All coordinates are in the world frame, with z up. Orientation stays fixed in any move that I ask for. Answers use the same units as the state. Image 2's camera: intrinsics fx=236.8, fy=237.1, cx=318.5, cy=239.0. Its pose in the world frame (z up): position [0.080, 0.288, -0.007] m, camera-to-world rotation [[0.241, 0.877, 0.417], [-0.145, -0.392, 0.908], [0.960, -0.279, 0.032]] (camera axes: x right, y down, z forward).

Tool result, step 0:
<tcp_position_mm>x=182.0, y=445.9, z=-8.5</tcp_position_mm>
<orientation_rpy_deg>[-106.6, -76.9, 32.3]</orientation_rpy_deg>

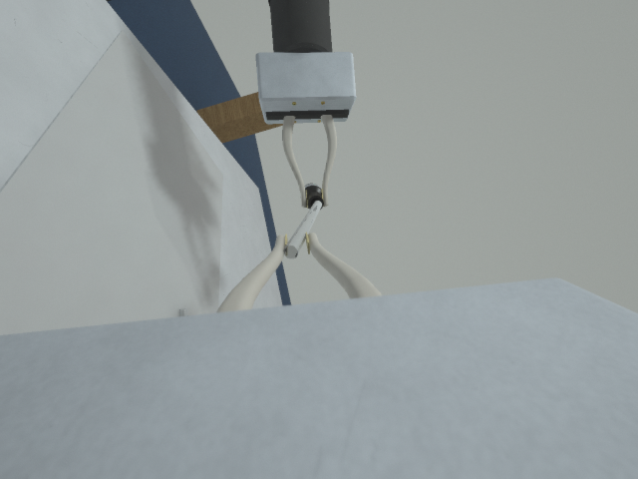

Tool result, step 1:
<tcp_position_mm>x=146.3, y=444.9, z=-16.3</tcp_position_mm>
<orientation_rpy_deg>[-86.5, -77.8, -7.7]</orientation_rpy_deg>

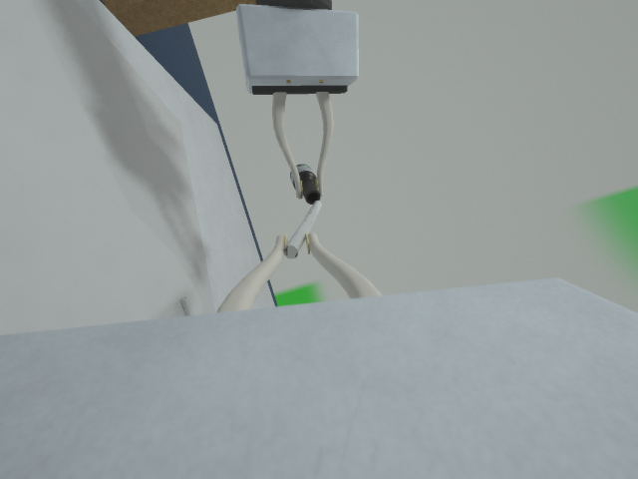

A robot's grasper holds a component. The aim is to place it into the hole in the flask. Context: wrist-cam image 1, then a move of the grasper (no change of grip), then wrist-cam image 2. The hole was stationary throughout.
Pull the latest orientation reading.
[-86.5, -77.8, -7.7]

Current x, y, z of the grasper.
x=146.3, y=444.9, z=-16.3
